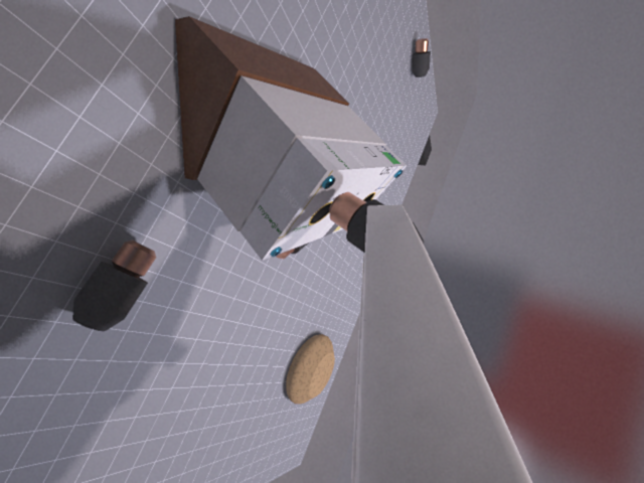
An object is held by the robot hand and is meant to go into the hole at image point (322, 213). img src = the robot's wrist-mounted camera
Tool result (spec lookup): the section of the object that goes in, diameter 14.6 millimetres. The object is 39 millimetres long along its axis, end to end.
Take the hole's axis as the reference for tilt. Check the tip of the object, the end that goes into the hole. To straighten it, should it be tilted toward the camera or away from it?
Toward the camera

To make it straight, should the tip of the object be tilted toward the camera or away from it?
The tip should be tilted 11° toward the camera.

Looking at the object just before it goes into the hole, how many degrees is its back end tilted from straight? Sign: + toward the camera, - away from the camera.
+11°

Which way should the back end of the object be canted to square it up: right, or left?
It should be canted left.

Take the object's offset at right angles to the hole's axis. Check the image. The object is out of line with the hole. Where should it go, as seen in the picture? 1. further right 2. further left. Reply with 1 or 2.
2

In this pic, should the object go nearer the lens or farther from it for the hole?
Farther

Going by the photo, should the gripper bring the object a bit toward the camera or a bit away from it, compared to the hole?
A bit away from the camera, 15.0 mm.

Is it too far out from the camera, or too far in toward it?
Too far in toward the camera, 15.0 mm.
